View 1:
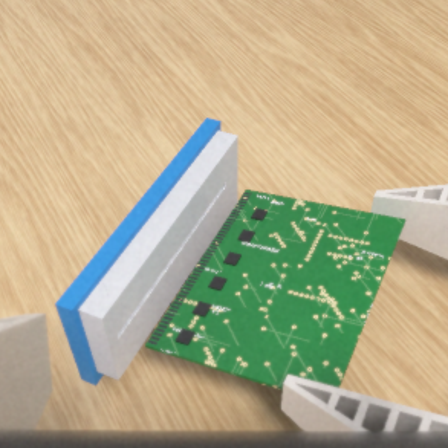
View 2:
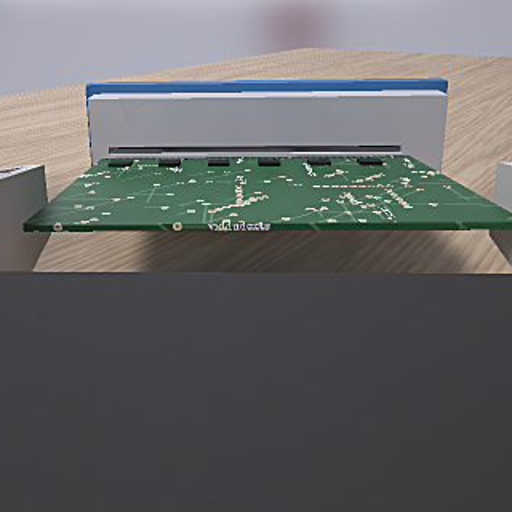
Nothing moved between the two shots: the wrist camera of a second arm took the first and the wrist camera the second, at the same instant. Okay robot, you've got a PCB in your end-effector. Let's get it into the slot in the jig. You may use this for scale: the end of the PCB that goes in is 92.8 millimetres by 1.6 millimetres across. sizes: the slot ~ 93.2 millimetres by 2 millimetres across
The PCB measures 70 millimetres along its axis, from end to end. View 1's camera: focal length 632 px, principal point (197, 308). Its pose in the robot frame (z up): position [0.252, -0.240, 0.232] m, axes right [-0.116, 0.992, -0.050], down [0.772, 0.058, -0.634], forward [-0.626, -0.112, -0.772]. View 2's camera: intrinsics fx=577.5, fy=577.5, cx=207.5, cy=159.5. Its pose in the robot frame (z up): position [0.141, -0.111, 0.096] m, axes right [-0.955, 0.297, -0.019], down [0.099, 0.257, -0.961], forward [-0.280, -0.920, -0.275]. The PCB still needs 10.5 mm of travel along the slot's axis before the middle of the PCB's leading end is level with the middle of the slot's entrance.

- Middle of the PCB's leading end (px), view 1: (200, 260)
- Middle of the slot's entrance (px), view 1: (177, 252)
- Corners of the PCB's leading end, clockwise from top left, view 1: (243, 192), (243, 195), (148, 342), (147, 340)
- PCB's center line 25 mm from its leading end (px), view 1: (258, 274)
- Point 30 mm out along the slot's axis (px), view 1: (245, 274)
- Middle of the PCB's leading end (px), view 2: (254, 159)
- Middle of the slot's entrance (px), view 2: (253, 149)
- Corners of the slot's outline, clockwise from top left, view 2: (115, 147), (394, 145), (394, 152), (116, 153)
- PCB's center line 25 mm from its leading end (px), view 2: (258, 176)
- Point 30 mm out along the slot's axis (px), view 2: (256, 178)
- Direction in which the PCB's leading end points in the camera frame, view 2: [0.03, -0.18, 0.98]
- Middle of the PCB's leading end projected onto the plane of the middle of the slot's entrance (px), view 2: (253, 150)
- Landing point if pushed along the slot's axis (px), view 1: (177, 252)
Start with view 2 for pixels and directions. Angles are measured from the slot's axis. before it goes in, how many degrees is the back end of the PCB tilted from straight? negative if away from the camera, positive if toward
+5.4°
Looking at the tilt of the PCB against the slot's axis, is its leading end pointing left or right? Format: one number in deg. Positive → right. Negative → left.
-1.4
